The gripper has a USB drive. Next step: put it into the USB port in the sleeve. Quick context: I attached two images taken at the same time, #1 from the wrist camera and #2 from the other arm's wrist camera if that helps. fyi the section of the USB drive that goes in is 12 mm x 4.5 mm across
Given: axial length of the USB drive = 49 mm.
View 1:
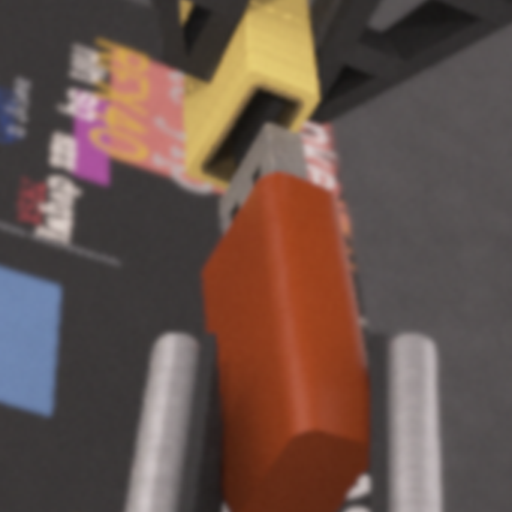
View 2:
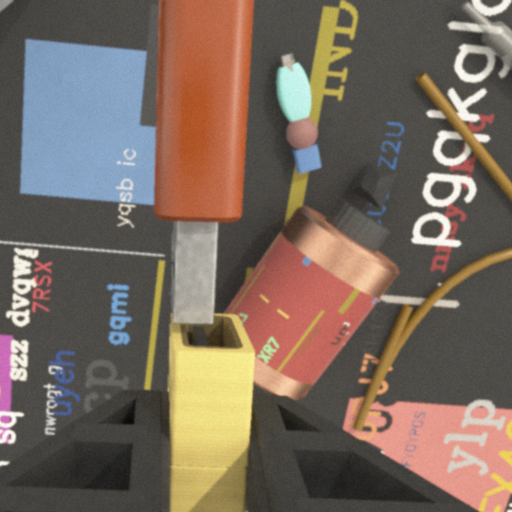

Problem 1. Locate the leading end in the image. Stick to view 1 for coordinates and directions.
[260, 168]
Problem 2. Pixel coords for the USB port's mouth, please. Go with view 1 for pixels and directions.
[251, 136]
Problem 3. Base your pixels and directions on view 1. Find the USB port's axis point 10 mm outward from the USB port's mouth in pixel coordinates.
[256, 194]
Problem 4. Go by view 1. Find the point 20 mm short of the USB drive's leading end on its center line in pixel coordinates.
[275, 285]
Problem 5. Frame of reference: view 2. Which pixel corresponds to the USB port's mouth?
[208, 330]
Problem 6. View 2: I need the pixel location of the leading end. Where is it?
[190, 309]
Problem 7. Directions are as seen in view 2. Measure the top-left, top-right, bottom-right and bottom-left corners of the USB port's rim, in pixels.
[184, 316], [225, 317], [237, 347], [188, 346]
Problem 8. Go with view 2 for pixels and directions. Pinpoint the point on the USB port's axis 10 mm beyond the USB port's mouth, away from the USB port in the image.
[212, 246]
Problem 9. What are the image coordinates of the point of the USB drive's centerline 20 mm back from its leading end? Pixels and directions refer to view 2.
[196, 140]
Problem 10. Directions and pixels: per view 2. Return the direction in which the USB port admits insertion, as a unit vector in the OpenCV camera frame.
[-0.03, 0.98, 0.19]
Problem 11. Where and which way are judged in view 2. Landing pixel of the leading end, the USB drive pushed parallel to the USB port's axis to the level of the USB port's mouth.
[189, 324]
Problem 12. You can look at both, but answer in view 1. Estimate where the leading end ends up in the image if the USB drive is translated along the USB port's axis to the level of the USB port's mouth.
[259, 157]
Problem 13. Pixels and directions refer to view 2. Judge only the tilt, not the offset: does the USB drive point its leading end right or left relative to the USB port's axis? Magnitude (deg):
0.1 degrees right
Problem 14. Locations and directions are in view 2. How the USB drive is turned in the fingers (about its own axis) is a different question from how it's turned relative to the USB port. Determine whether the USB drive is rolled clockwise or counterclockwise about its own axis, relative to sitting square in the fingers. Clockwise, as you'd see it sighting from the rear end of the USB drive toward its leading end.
clockwise
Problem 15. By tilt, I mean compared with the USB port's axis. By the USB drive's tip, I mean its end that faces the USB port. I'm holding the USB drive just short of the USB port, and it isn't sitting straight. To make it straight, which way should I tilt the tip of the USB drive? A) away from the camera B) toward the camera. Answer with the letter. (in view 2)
B
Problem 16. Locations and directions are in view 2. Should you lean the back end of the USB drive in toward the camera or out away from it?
away
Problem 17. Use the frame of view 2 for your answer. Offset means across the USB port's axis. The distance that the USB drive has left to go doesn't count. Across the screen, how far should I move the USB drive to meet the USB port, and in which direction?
2.3 mm to the right
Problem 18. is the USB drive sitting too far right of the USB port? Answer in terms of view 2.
no
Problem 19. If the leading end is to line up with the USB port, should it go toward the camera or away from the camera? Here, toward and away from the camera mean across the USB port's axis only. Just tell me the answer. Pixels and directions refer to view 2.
toward
